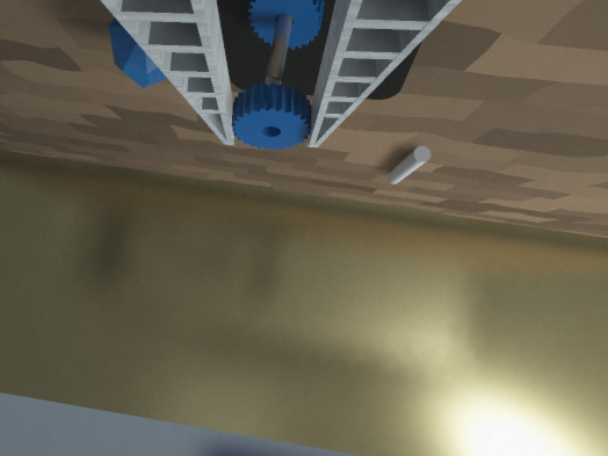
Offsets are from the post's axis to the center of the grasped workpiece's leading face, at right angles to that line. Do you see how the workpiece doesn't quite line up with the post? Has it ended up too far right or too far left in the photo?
It's ended up too far right.
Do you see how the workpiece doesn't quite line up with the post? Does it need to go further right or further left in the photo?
It needs to go further left.
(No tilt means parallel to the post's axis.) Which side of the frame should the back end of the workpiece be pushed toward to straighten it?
Left
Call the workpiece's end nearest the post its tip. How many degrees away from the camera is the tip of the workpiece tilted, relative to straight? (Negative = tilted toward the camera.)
1.5°
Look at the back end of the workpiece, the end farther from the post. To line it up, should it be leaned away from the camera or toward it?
Away
